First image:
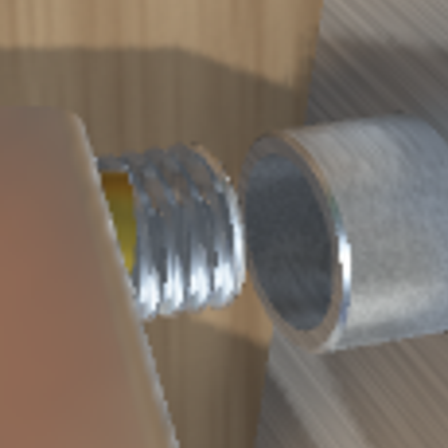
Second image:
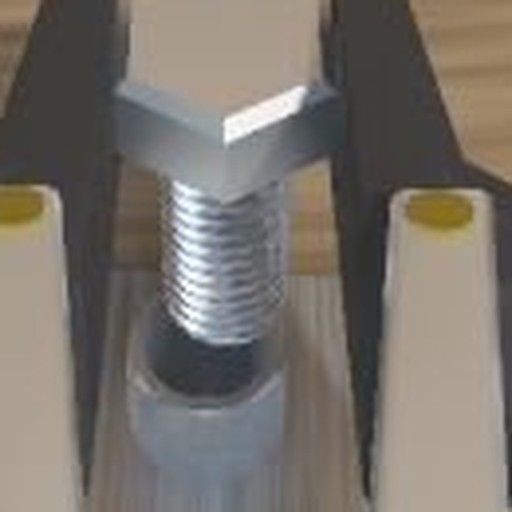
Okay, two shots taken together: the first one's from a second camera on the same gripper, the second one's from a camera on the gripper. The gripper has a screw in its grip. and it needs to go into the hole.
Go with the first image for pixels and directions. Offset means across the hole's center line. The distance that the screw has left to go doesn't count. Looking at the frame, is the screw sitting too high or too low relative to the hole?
Too high
